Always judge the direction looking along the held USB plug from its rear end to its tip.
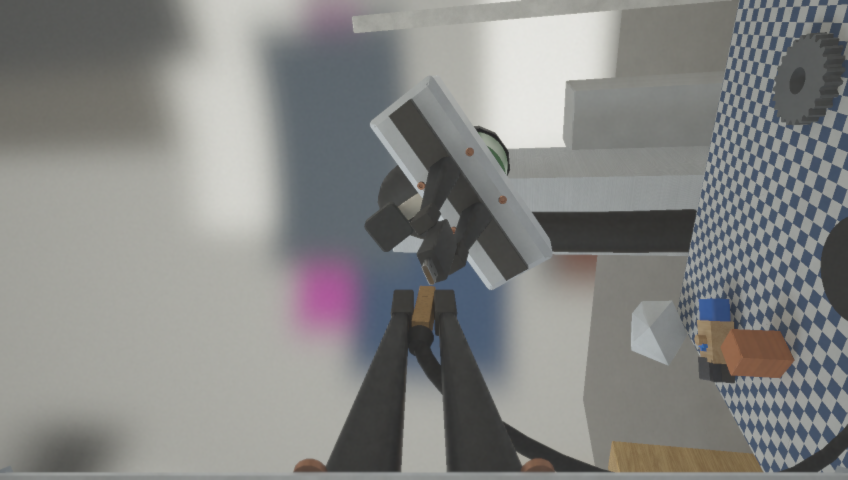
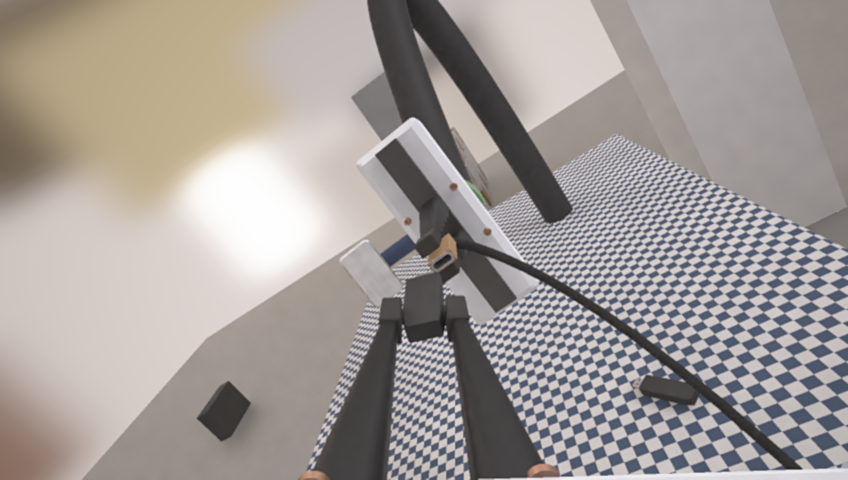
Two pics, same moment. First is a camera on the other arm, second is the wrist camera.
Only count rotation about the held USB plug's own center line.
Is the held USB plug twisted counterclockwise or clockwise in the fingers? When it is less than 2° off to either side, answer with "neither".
Counterclockwise

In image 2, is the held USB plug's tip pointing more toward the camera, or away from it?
Away
